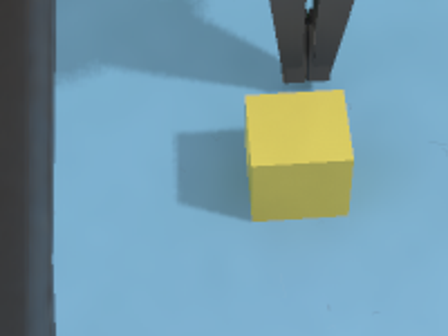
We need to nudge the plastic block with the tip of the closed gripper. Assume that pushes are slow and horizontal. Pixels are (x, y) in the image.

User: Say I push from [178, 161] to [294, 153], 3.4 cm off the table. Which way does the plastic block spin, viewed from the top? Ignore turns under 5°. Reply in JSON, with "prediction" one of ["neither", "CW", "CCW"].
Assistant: {"prediction": "CCW"}
